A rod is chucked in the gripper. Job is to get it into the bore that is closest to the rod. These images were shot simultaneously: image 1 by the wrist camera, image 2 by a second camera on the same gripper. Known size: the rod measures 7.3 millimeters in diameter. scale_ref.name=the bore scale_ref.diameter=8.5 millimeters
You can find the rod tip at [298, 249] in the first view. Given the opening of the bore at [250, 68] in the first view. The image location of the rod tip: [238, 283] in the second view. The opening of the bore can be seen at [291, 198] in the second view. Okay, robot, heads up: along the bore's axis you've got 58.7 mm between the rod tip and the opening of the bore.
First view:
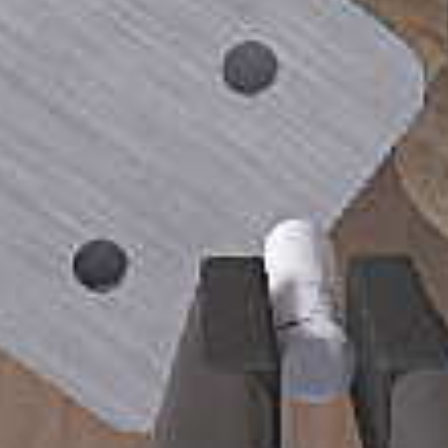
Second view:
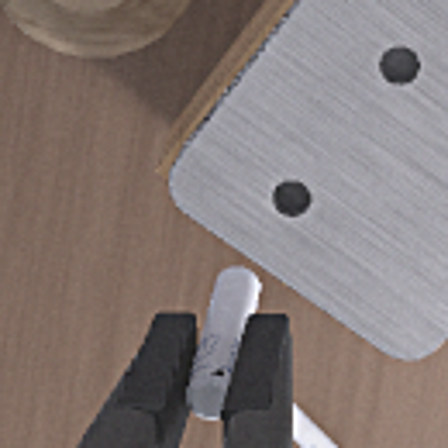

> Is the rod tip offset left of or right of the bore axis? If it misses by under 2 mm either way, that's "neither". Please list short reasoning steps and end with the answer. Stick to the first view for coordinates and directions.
Tip at [298, 249], bore at [250, 68]
Gap along the axis ≈ 58.7 mm
Pushed straight in, it lands at [272, 125]
Its miss has a component of 21.6 px right
Scale that way ≈ 6.67 px/mm
Offset = 21.6 / 6.67 = 3.2 mm
Final answer: right

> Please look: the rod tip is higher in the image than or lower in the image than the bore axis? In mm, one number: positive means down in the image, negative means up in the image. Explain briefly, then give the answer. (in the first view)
Tip at [298, 249], bore at [250, 68]
Gap along the axis ≈ 58.7 mm
Pushed straight in, it lands at [272, 125]
Its miss has a component of 56.7 px down in the image
Scale that way ≈ 6.54 px/mm
Offset = 56.7 / 6.54 = 8.7 mm
Final answer: +8.7

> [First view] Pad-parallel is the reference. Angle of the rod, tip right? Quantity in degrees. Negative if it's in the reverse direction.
+2

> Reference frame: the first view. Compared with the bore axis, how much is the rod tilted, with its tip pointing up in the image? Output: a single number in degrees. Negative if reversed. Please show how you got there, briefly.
Tip at [298, 249]
30 mm back along its center line: [311, 347]
If it were straight, that would be at [320, 357]
The difference has a component of 10.2 px up in the image
At about 10.87 px/mm, that's 10.2 / 10.87 = 0.9 mm
Its tail end leans asin(0.9 / 30) = 2° that way, so its tip points down in the image
Final answer: -2

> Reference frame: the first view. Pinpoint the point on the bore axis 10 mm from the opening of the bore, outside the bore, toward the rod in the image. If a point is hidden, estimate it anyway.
[253, 82]

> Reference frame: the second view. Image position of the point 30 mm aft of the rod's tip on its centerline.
[214, 384]

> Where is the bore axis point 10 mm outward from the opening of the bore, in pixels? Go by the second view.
[287, 216]

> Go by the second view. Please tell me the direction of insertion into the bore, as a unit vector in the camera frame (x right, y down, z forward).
[0.00, -0.27, 0.96]

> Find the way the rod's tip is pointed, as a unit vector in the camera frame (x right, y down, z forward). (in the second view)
[-0.03, -0.31, 0.95]

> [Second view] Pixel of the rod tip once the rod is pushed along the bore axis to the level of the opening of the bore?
[276, 160]

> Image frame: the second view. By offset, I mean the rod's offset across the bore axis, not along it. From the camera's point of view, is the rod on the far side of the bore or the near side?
The near side
